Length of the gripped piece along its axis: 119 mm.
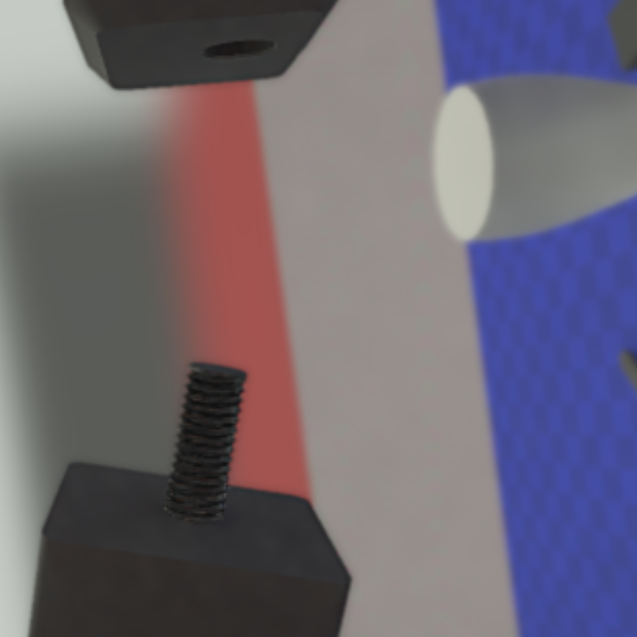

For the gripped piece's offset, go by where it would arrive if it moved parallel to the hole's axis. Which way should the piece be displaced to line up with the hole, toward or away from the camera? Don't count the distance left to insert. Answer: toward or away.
away
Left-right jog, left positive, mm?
-3.5 mm
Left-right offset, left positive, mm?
3.5 mm
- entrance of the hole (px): (238, 49)
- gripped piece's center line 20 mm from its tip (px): (183, 567)
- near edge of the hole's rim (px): (239, 41)
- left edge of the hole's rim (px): (202, 53)
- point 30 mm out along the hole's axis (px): (256, 382)
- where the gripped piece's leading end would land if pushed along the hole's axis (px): (198, 44)
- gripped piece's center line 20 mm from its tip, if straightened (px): (231, 571)
